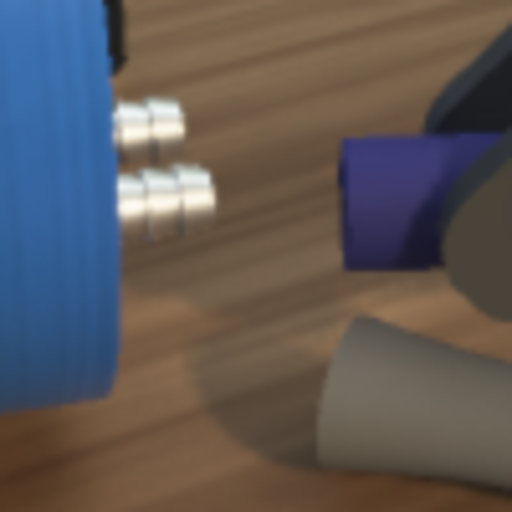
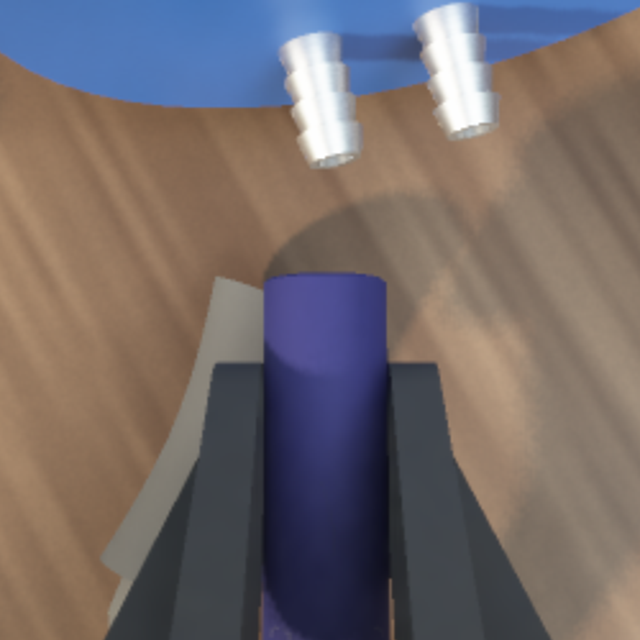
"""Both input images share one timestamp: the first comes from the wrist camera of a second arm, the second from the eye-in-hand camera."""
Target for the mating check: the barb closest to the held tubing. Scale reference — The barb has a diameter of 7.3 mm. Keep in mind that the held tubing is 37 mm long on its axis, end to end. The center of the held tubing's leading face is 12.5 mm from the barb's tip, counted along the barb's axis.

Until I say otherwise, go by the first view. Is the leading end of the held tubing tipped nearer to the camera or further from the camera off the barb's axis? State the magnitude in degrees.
Further, 11 degrees
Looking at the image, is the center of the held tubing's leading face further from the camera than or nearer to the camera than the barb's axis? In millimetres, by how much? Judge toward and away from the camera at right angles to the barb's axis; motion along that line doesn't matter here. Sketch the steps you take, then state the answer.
The first view: leading end at (342, 205), barb at (208, 197)
The second view: leading end at (324, 281), barb at (335, 160)
Let g be the gap along the axis, d the offset away from the first view's camera, and s the offset downward in the first view
s ≈ 2.3 mm
In the first view it looks 12.8 mm out along the axis: 0.99 g - 0.17 d = 12.8
In the second view it looks -3.9 mm across the axis (right is positive): 0.83 d - 0.55 s = -3.9
Solving: g = 12.4 mm, d = -3.2 mm
Final answer: Nearer, 3.2 mm
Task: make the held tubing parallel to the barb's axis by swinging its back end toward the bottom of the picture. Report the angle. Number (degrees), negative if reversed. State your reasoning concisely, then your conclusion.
Leading end at (342, 205)
10 mm back along its center line: (444, 202)
If it were straight, that would be at (440, 193)
The difference has a component of 9.4 px toward the bottom of the picture
At about 10.26 px/mm, that's 9.4 / 10.26 = 0.9 mm
Its back end leans asin(0.9 / 10) = 5° that way, so its leading end points toward the top of the picture
Final answer: -5
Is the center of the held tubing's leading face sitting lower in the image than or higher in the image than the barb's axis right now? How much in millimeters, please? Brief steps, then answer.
Leading end at (342, 205), barb at (208, 197)
Gap along the axis ≈ 12.5 mm
Pushed straight on, it lands at (216, 220)
Its miss has a component of 23.8 px toward the bottom of the picture
Scale that way ≈ 10.38 px/mm
Offset = 23.8 / 10.38 = 2.3 mm
Final answer: Lower, 2.3 mm
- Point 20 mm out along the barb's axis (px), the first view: (405, 174)
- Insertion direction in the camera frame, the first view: [-0.97, 0.14, -0.20]
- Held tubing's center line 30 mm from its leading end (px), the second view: (326, 570)
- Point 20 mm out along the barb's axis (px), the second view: (375, 342)
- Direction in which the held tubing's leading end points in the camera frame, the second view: [0.00, -0.99, 0.12]
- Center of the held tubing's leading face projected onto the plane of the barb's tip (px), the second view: (300, 169)
